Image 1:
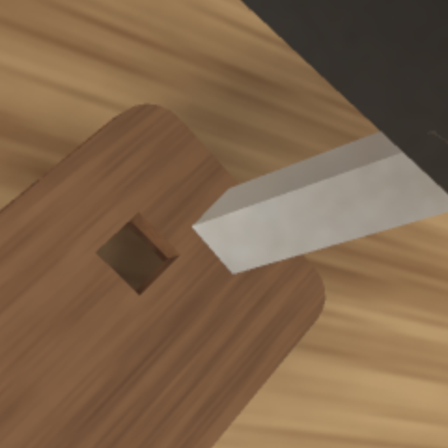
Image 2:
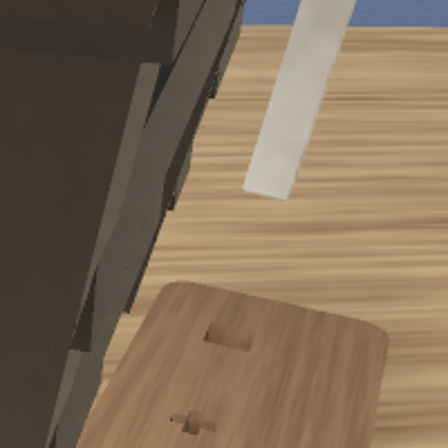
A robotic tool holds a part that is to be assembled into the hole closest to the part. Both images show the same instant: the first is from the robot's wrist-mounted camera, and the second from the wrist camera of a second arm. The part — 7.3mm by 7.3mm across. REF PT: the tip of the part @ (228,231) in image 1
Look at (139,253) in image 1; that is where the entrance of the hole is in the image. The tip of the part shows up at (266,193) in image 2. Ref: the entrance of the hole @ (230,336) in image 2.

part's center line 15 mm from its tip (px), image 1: (313,203)
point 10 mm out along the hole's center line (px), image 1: (169,244)
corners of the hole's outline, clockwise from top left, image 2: (211,321), (257,331), (249,351), (202,340)
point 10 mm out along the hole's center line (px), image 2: (242,285)
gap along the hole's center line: 27 mm
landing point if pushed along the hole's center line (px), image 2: (230,338)
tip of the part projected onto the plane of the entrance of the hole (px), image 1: (137,257)
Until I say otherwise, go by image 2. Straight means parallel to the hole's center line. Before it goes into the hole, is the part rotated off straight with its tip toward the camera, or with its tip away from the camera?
It's rotated with its tip toward the camera.
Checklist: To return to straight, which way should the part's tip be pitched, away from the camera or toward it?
The tip should be pitched 10° away from the camera.
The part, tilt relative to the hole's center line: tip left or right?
left
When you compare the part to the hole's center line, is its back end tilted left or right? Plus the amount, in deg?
4° right
